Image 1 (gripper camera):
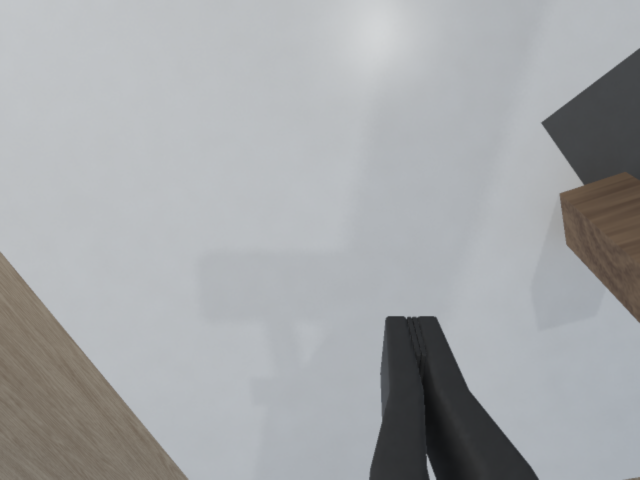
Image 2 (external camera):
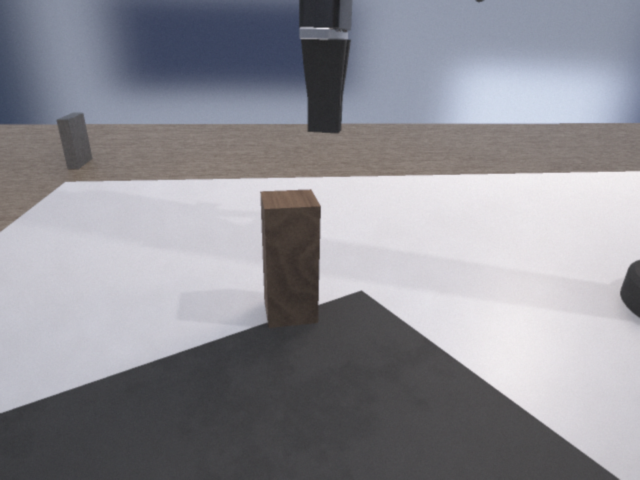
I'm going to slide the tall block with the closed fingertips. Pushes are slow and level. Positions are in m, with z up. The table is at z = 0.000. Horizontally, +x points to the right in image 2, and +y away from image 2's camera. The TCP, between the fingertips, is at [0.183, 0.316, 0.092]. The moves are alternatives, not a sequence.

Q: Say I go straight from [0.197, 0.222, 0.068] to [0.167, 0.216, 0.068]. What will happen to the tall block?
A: It starts to tip over.

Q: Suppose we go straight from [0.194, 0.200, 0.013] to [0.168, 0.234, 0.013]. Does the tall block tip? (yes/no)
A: no

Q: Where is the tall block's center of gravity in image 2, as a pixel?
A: [289, 258]
